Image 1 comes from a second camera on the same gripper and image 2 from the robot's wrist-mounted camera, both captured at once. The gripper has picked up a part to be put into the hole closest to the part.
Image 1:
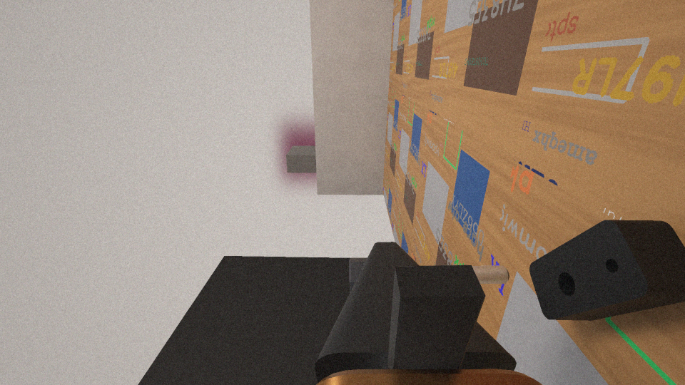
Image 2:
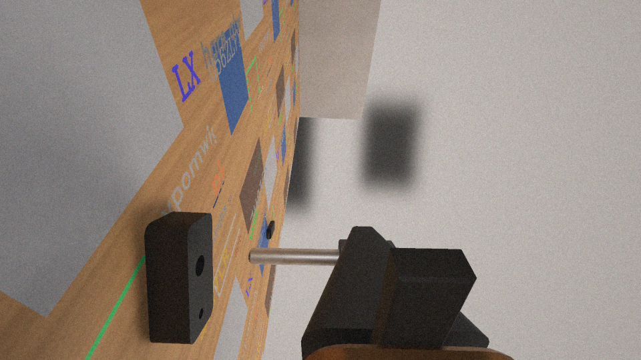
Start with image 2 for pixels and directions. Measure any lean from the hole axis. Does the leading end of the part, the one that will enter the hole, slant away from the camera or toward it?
away

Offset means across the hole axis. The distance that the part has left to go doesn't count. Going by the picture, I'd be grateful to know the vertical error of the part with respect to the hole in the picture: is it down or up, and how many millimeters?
Up, 4.6 mm

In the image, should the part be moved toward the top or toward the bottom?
Bottom

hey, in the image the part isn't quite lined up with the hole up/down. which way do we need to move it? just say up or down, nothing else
down

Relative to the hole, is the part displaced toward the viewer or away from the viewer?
Away from the viewer
